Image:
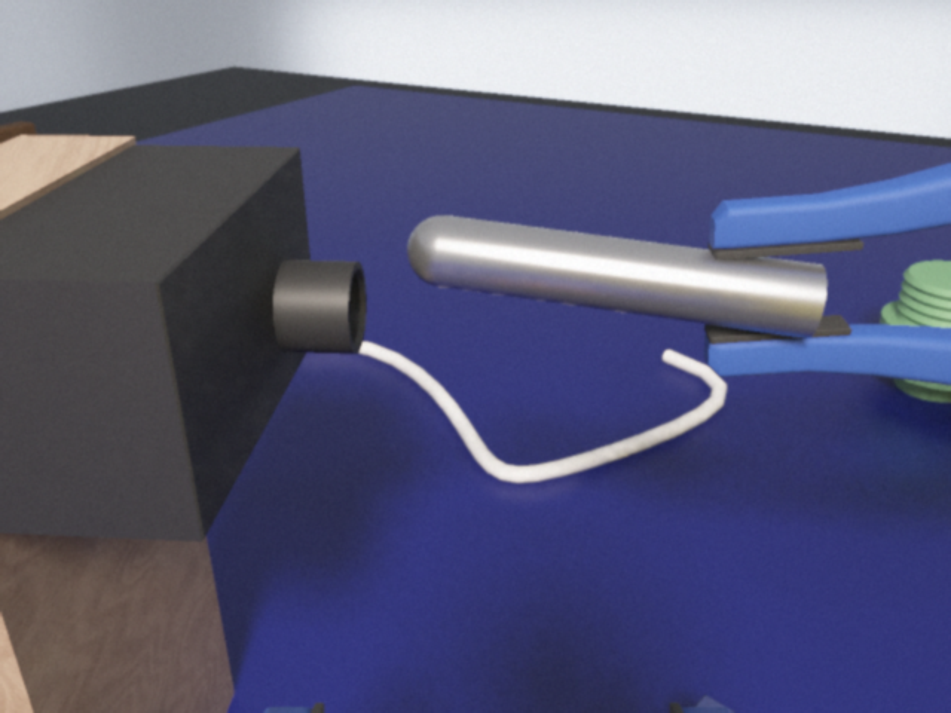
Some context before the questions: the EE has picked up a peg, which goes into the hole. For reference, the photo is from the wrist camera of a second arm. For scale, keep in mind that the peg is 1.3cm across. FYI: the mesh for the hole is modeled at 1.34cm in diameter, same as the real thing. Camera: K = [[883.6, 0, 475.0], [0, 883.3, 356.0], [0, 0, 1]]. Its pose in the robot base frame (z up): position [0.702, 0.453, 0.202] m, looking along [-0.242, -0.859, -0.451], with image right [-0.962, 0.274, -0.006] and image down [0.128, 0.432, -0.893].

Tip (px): [408, 246]
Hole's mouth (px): [357, 308]
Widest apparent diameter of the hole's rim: 70 px
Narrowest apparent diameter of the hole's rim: 14 px
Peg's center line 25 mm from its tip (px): [543, 265]
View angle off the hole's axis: 78 deg
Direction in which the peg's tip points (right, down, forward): [-0.98, -0.14, 0.10]
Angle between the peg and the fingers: 12 deg

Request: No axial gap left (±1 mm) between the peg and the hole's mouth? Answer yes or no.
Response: No
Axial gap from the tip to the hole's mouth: 1.0 cm
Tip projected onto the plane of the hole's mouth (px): [352, 245]

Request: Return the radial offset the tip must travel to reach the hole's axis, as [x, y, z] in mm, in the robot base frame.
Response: [-0.2, -0.5, -12.7]

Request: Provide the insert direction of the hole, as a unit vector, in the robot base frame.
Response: [0.94, -0.35, 0.00]

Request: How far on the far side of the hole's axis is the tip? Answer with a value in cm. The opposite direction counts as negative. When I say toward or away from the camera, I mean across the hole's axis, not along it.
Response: -0.5

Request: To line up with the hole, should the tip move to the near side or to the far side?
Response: Far side

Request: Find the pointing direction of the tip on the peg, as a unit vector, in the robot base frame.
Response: [0.91, -0.41, 0.09]

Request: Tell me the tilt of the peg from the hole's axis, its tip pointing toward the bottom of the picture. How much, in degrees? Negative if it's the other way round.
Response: -6

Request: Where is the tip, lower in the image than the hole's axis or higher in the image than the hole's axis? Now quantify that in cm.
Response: 1.2 cm higher

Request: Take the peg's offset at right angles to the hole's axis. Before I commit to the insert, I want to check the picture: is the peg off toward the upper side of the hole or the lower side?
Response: It's off toward the upper side in the picture.

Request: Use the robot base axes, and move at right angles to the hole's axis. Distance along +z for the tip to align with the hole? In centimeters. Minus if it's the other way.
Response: -1.3
